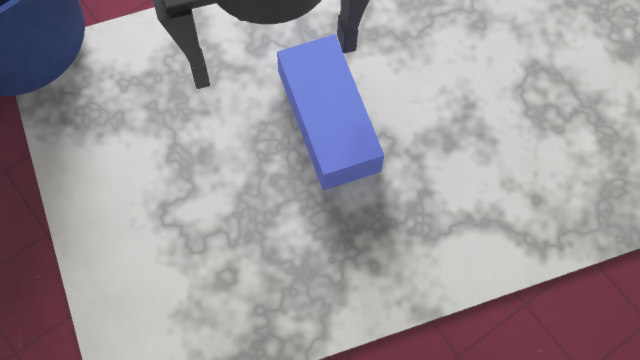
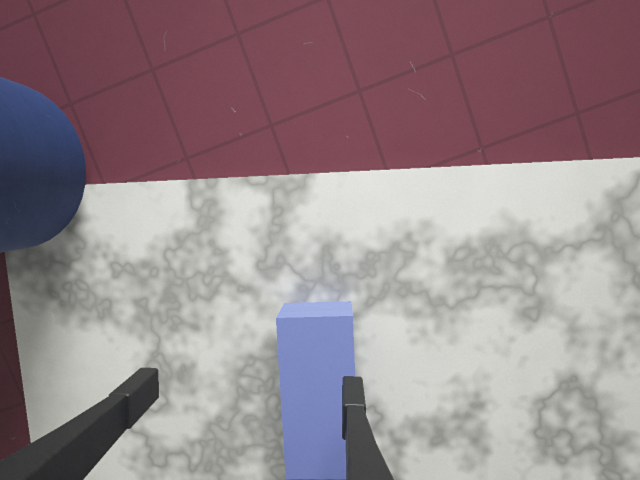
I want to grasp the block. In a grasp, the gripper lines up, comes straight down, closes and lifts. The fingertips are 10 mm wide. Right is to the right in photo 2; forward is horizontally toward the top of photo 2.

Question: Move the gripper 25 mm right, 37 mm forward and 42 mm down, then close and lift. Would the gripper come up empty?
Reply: Yes.

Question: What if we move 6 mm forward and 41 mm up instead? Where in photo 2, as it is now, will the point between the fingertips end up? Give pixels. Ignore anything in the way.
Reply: [213, 441]

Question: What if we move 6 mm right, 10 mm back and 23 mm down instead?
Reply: [274, 382]

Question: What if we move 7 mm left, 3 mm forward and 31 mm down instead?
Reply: [250, 347]

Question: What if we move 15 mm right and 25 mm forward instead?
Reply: [287, 325]
